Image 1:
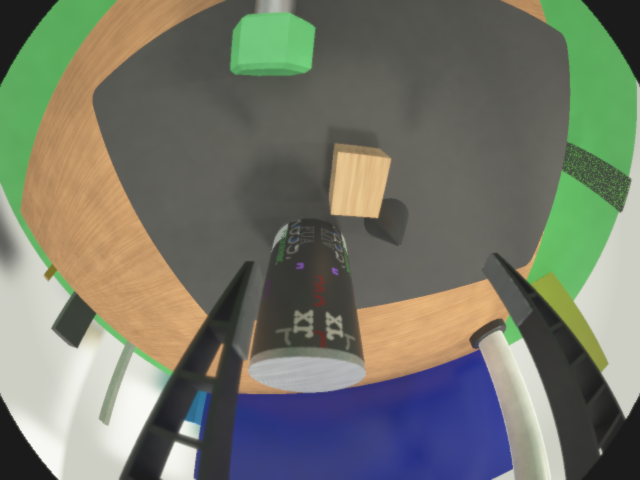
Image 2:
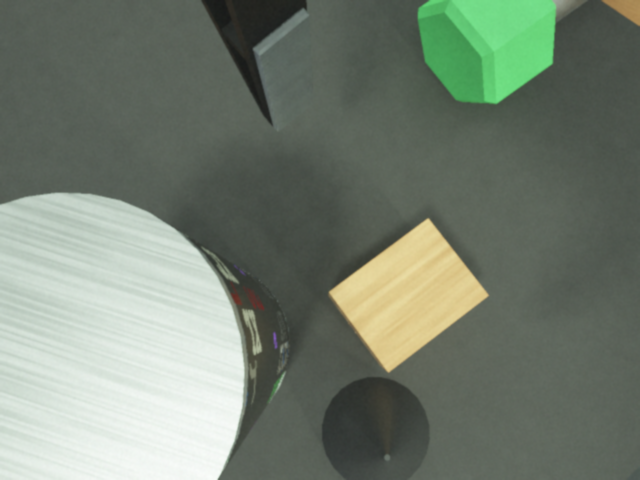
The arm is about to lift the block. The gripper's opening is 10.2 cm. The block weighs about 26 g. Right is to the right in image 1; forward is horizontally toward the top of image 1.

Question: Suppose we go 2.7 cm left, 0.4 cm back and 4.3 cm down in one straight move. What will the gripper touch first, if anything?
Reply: Nothing
